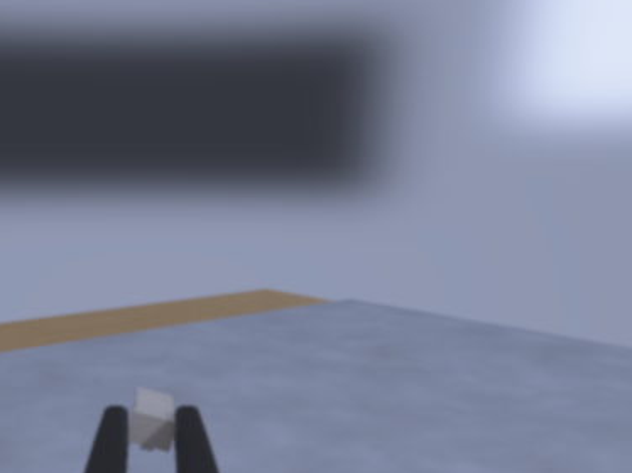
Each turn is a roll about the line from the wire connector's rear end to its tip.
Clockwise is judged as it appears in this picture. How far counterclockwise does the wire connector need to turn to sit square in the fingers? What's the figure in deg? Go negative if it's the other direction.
14.8
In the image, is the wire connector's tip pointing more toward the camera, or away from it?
Away
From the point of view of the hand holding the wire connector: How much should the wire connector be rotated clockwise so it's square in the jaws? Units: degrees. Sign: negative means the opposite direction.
-14.8
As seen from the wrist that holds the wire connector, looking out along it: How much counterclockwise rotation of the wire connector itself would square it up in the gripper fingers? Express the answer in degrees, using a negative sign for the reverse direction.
14.8
